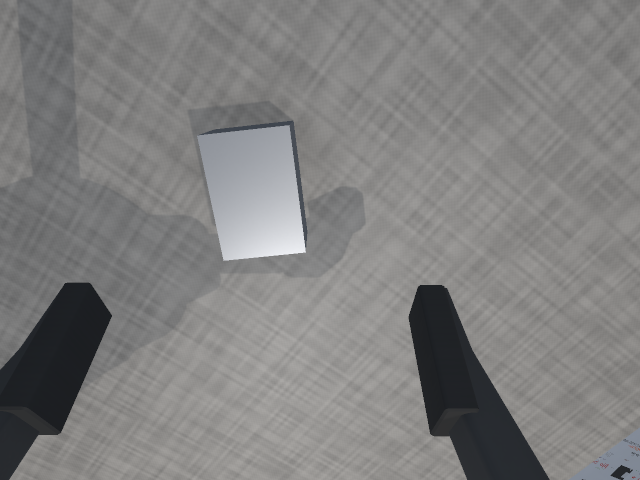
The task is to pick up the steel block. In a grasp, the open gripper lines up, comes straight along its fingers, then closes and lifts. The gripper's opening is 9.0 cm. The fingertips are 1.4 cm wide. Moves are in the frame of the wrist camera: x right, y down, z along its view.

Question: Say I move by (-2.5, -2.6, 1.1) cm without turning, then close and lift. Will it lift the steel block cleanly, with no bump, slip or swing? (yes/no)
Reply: no

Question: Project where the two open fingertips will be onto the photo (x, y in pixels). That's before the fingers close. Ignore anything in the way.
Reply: (43, 211) and (325, 214)

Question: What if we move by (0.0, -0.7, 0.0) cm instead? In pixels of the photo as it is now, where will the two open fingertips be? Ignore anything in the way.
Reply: (103, 276) and (412, 279)

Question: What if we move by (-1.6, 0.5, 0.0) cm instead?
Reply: (47, 318) and (357, 320)

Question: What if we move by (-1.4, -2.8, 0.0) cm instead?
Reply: (55, 204) and (365, 207)

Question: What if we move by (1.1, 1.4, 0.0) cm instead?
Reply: (140, 349) and (449, 350)
